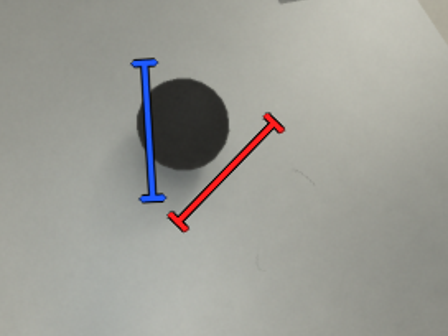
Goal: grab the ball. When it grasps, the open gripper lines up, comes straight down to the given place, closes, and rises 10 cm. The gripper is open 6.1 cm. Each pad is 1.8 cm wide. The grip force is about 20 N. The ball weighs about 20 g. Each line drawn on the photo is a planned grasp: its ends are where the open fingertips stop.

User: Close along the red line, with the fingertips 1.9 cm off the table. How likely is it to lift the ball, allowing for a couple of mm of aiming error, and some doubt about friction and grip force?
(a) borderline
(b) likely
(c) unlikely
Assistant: c
